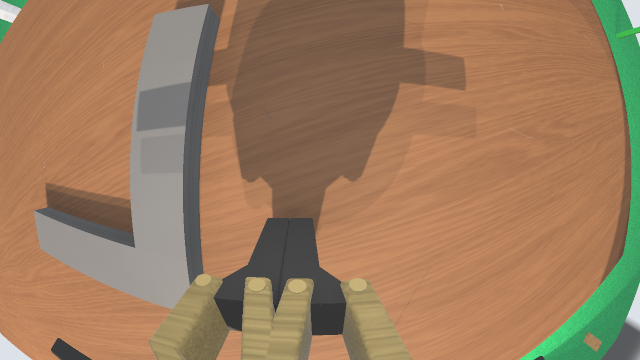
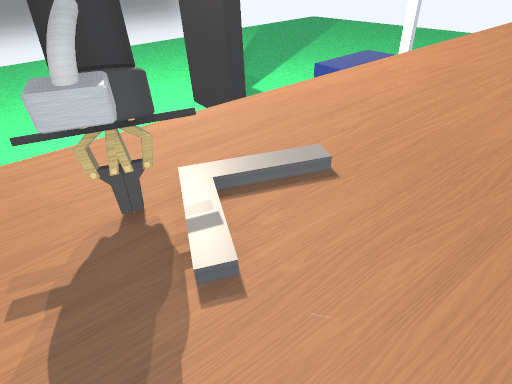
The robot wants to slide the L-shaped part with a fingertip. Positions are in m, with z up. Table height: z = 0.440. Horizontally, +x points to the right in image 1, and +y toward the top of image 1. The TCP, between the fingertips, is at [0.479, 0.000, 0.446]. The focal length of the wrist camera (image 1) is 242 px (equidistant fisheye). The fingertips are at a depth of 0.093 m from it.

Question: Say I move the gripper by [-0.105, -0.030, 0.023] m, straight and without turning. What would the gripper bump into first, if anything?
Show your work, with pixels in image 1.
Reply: Path of the gripper's tip: [291, 235] to [87, 289]
Height above the table: 0.006 m to 0.029 m
After 0.037 m, a finger hits the L-shaped part at [185, 253].
Answer: The L-shaped part

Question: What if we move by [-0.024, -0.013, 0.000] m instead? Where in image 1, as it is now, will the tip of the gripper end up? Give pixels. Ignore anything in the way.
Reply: [235, 263]

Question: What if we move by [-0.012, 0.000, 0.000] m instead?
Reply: [260, 235]

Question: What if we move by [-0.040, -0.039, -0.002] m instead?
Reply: [213, 305]

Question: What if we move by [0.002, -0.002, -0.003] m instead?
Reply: [296, 239]

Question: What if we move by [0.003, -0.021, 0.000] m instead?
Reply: [300, 281]
